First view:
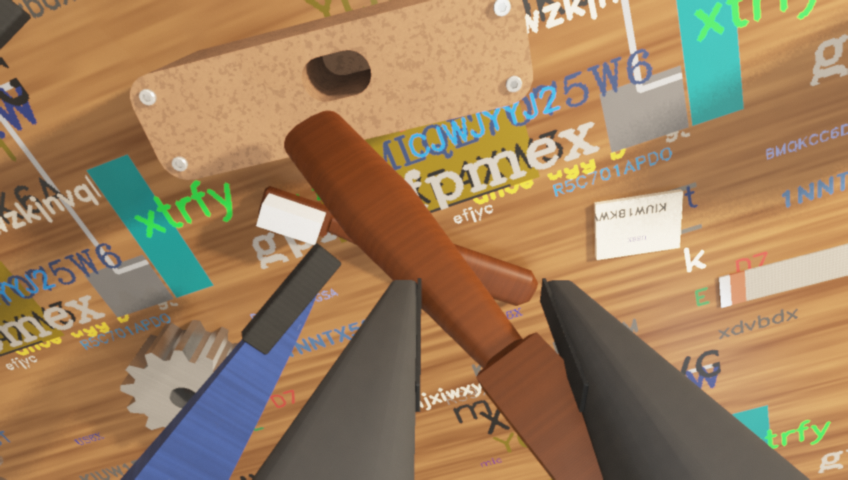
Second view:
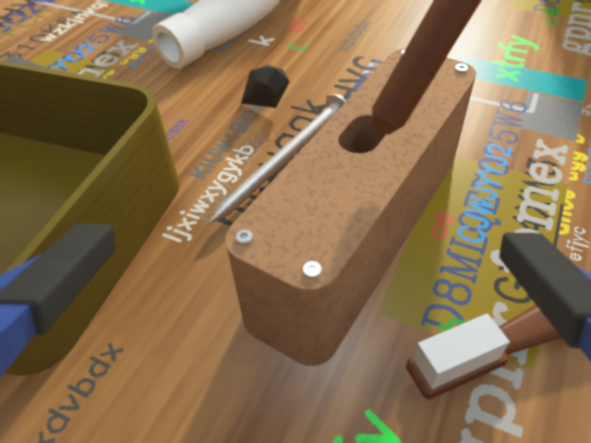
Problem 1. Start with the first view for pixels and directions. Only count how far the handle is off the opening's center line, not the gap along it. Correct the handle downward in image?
No
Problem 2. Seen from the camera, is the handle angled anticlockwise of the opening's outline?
Yes
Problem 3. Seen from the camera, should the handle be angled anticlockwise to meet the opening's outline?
No
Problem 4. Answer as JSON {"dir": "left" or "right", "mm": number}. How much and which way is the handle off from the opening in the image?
{"dir": "left", "mm": 6.2}
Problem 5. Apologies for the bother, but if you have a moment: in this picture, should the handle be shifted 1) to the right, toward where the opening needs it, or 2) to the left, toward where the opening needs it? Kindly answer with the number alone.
1
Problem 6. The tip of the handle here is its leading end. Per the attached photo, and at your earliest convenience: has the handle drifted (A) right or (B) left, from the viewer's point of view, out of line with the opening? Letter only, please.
B
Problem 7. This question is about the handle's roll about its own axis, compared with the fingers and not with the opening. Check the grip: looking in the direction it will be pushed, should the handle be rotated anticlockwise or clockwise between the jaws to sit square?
It should be rotated clockwise between the jaws.
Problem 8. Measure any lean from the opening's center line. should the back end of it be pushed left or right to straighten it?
left
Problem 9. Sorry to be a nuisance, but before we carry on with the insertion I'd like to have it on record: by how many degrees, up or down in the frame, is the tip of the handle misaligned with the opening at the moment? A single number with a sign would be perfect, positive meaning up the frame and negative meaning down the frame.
+8.8°
